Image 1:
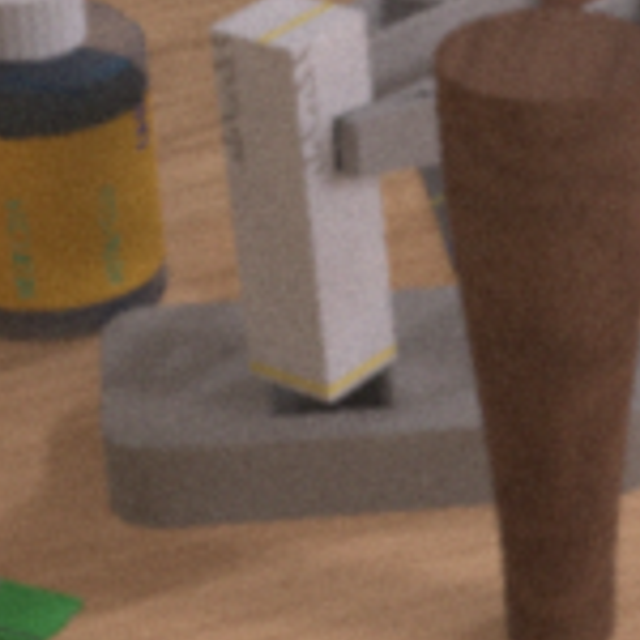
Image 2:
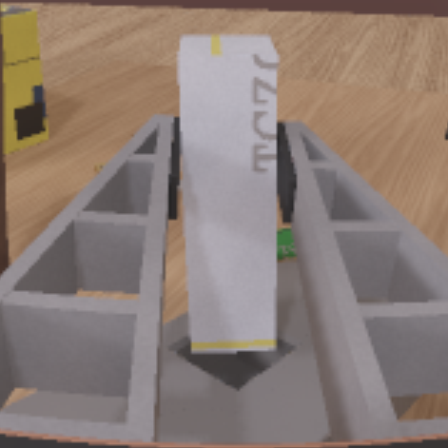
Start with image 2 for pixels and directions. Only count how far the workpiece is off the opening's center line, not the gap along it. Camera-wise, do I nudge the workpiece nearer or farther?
nearer
